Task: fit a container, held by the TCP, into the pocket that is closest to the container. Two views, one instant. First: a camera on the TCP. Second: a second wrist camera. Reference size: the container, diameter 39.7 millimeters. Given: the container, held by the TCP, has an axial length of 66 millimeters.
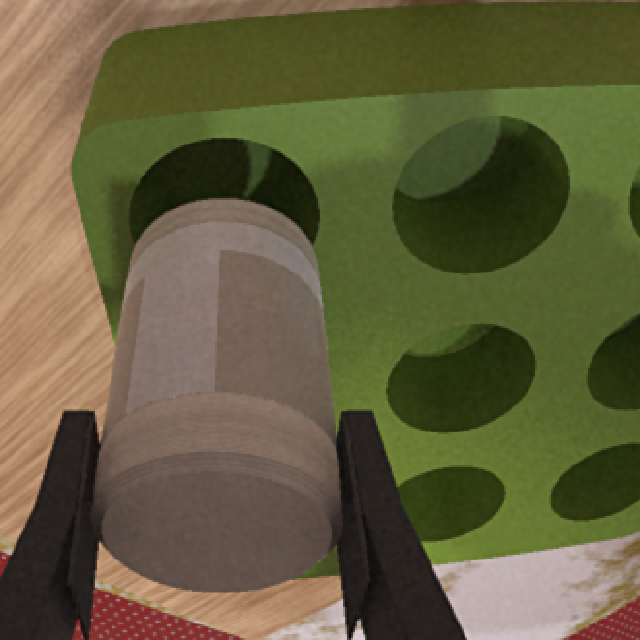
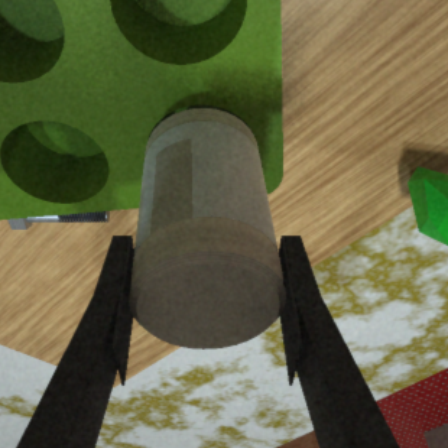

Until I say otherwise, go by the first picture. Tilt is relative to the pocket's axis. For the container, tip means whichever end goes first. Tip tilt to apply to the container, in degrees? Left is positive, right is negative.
+2°
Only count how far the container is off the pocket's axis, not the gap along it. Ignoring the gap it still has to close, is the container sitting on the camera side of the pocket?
No
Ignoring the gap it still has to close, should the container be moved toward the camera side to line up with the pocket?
Yes
